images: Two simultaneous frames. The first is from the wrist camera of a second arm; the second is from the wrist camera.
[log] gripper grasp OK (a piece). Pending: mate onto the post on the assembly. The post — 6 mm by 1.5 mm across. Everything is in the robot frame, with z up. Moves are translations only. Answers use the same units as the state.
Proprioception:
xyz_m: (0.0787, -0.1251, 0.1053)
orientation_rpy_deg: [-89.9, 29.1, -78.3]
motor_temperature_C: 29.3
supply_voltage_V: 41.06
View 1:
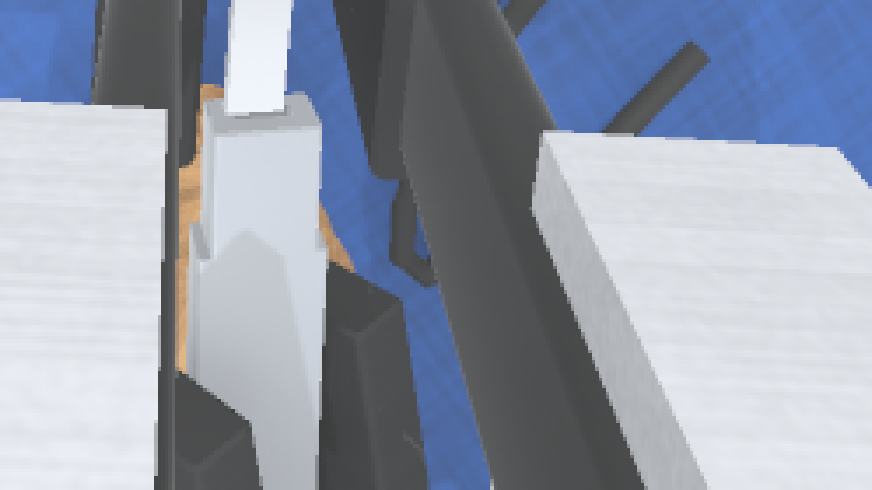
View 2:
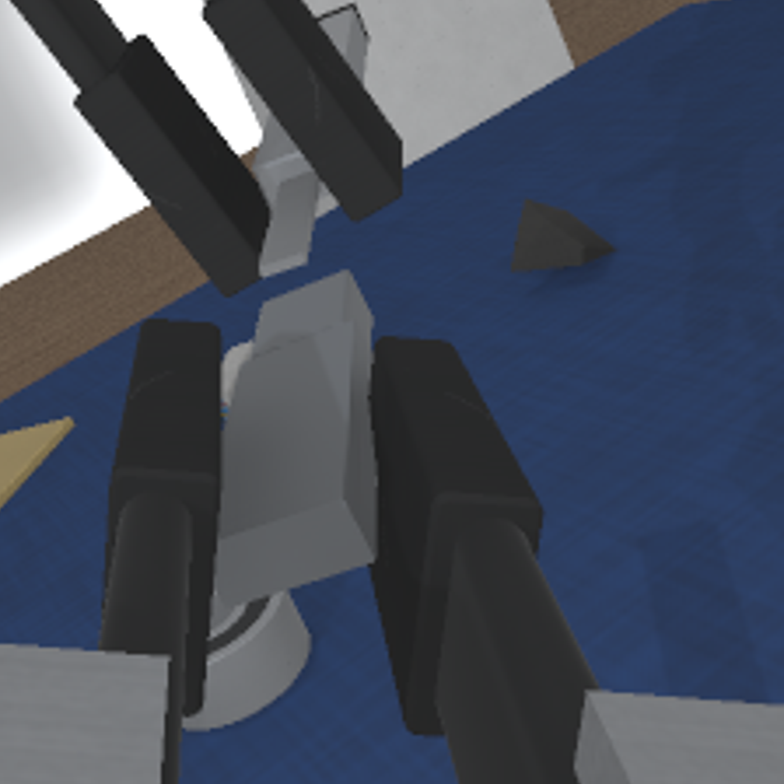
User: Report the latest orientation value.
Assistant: [-89.9, 29.1, -78.3]
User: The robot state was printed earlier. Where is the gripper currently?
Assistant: (0.0787, -0.1251, 0.1053)
